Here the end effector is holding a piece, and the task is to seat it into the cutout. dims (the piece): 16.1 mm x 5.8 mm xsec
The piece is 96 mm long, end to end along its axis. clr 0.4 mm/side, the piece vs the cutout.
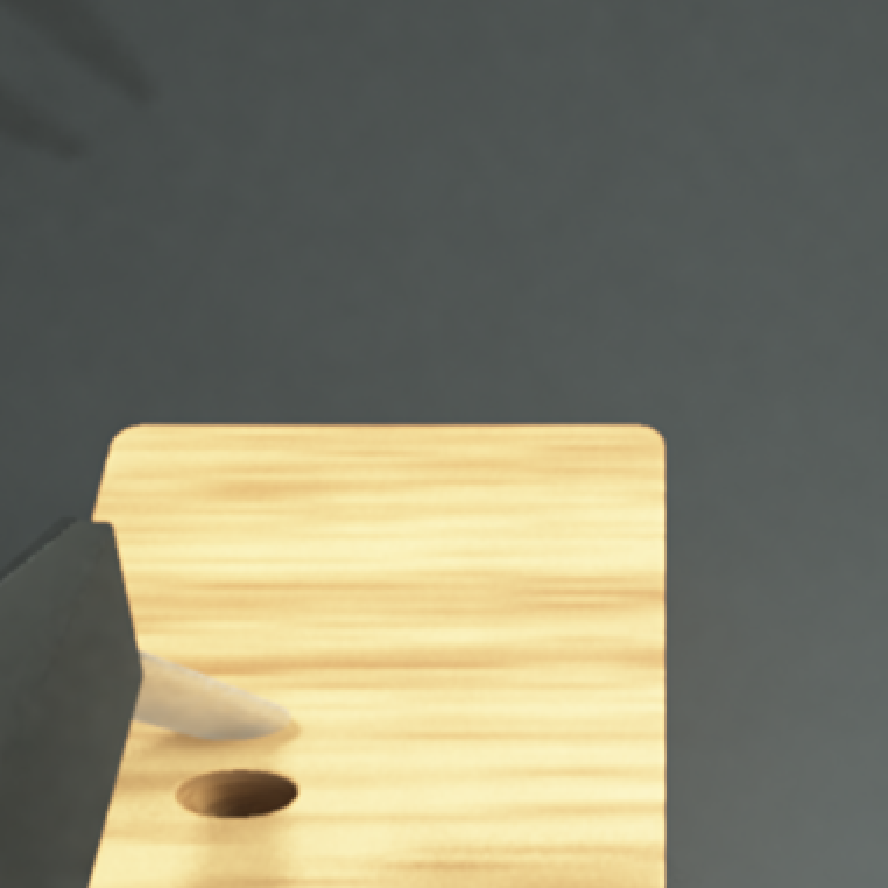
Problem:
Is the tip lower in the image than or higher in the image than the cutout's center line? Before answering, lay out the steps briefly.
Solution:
Tip at (233, 719), cutout at (235, 793)
Gap along the axis ≈ 7.9 mm
Pushed straight in, it lands at (251, 734)
Its miss has a component of 59.4 px toward the top of the picture
Scale that way ≈ 7.31 px/mm
Offset = 59.4 / 7.31 = 8.1 mm
Answer: Higher

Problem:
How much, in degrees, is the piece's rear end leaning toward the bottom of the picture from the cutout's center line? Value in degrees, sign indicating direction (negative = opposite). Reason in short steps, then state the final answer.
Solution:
Tip at (233, 719)
20 mm back along its center line: (173, 699)
If it were straight, that would be at (178, 672)
The difference has a component of 27.2 px toward the bottom of the picture
At about 8.33 px/mm, that's 27.2 / 8.33 = 3.3 mm
Its rear end leans asin(3.3 / 20) = 9° that way, so its tip points toward the top of the picture
Answer: +9

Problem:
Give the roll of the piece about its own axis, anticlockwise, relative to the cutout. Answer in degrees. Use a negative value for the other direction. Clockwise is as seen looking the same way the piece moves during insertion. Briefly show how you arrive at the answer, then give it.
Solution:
Across its tip, its midline runs from (231, 735) to (235, 702)
Matched to the cutout, that would run from (231, 735) to (235, 702)
So it's rolled about 0°
Answer: 0

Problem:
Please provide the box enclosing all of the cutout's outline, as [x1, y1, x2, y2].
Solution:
[174, 768, 296, 817]

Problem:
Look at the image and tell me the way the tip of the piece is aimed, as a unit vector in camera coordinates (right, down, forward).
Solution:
[0.00, 0.32, 0.95]

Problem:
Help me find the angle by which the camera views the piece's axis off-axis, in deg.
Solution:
21

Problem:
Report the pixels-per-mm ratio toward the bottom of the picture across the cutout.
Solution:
7.5

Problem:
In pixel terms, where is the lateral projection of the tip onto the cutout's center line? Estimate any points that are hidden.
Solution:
(215, 779)
